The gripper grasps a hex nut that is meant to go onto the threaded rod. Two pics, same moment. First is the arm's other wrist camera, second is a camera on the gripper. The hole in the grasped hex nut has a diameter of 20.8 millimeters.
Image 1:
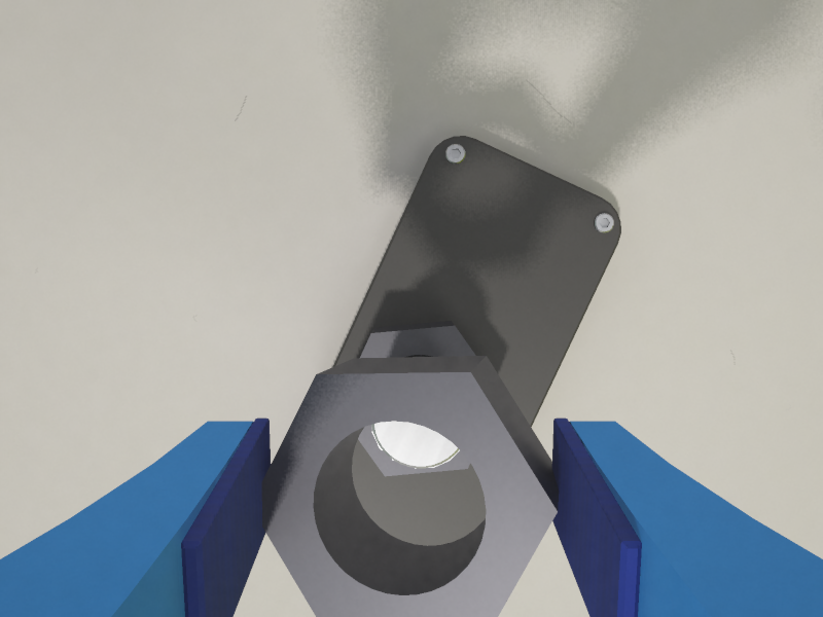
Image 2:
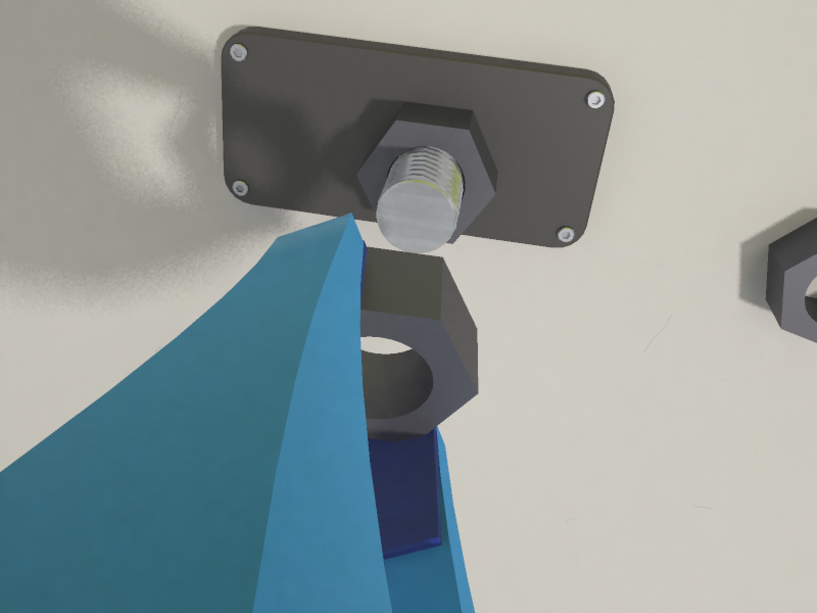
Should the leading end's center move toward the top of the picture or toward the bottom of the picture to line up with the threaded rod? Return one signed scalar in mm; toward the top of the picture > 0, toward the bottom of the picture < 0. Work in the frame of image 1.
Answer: -1.3

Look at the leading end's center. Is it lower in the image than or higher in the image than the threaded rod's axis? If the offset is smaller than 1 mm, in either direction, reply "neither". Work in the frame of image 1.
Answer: Higher

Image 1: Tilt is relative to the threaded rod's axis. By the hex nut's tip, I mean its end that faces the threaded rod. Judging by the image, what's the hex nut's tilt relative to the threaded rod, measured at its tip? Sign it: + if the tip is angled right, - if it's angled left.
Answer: 11°

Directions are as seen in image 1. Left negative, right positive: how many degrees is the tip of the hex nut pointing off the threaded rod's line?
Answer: 11°

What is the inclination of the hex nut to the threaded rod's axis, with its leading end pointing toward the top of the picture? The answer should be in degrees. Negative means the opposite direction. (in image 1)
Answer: 0
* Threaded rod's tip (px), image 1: (420, 420)
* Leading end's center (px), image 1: (424, 471)
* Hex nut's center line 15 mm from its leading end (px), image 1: (401, 503)
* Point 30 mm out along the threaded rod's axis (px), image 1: (423, 456)
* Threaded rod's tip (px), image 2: (415, 218)
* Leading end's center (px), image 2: (381, 315)
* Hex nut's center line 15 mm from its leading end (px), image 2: (375, 371)
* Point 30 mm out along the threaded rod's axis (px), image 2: (398, 277)
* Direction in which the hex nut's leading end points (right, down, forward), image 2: [0.06, -0.66, 0.75]
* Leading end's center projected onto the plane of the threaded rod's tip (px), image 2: (410, 219)
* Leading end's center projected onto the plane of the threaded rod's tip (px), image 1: (420, 413)

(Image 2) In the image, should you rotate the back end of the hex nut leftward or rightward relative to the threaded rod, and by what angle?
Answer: Leftward, 7°
